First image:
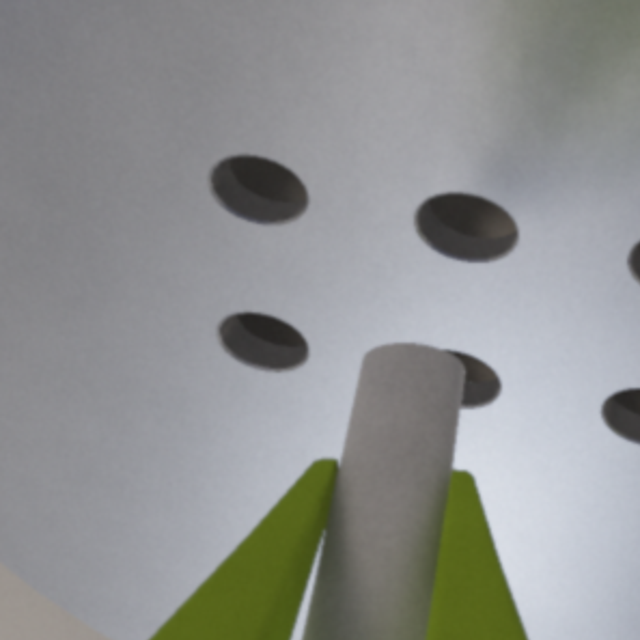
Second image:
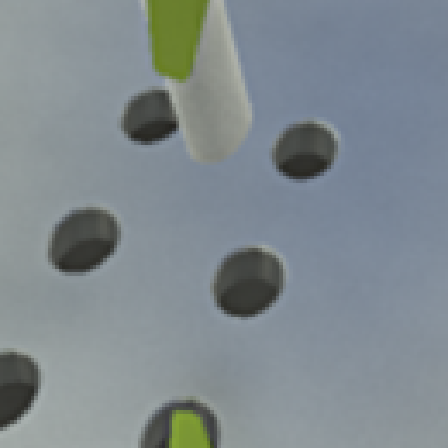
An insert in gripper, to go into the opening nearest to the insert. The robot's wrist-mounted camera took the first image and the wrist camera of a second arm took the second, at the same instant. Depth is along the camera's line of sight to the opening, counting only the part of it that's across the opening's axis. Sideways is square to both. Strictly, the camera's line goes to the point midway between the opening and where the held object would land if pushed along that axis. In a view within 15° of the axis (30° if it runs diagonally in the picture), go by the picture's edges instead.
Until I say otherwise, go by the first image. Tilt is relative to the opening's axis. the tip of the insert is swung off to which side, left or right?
left

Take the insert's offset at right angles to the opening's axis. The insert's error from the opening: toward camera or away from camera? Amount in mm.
Away from camera, 4.7 mm.

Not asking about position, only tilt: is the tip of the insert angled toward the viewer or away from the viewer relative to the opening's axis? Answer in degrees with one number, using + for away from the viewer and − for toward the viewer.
-7

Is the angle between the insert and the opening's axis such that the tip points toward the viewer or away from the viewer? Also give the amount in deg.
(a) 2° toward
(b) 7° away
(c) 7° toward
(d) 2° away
c
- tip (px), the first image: [413, 367]
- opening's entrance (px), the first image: [466, 228]
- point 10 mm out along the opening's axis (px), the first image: [449, 261]
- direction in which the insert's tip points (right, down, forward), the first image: [0.05, -0.69, 0.72]
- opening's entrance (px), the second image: [249, 280]
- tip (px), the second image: [219, 128]
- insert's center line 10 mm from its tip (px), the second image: [203, 74]
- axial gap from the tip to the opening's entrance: 28.2 mm
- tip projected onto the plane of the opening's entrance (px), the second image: [215, 273]
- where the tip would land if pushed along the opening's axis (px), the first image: [465, 260]
